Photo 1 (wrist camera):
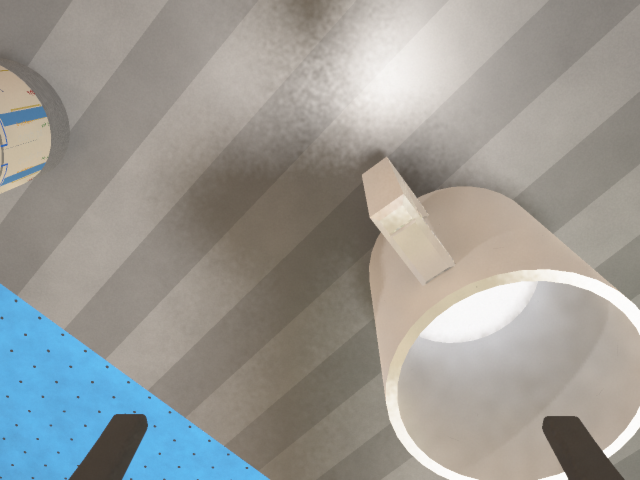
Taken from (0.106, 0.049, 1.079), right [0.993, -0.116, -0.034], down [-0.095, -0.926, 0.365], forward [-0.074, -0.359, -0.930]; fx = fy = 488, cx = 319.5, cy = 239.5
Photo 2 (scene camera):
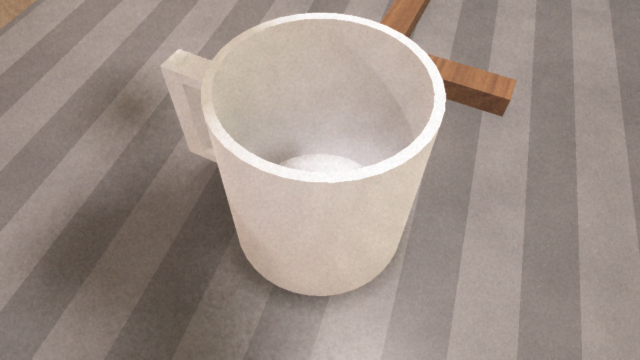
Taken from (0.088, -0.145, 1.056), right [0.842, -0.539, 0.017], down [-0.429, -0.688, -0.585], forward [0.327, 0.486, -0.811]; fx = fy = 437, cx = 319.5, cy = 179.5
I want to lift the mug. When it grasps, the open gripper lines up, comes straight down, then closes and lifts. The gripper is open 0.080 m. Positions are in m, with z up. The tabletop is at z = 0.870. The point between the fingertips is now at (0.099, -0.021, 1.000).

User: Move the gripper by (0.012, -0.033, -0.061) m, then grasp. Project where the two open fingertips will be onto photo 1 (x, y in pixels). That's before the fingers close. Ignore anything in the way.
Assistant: (268, 368) and (503, 368)

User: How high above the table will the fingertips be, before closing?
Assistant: 0.069 m

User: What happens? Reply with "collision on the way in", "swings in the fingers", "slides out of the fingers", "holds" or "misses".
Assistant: holds
